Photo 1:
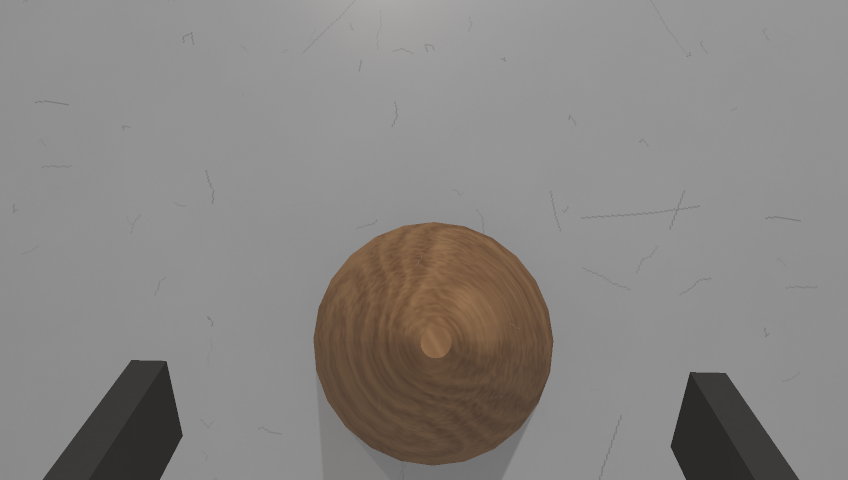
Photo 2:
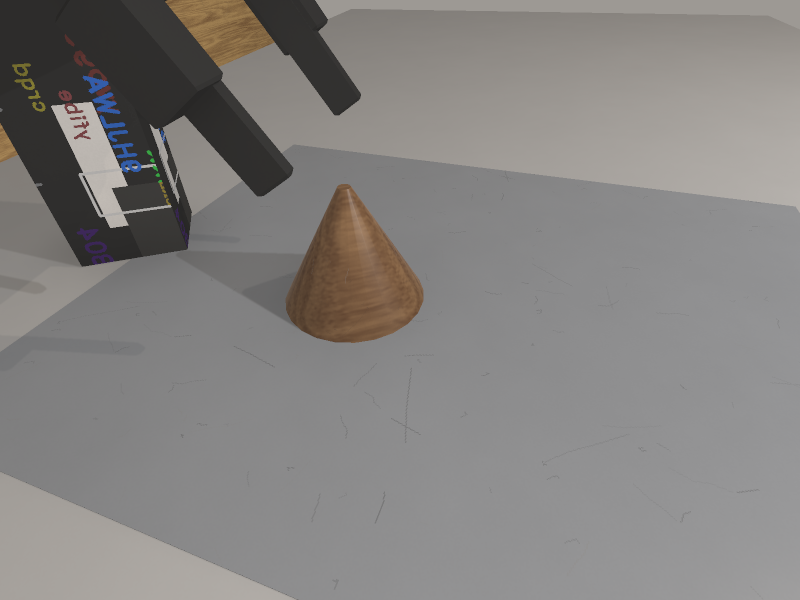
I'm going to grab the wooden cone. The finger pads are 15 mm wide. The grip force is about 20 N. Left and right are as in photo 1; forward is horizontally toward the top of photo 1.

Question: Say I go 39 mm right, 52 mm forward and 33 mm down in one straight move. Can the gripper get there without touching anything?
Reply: Yes
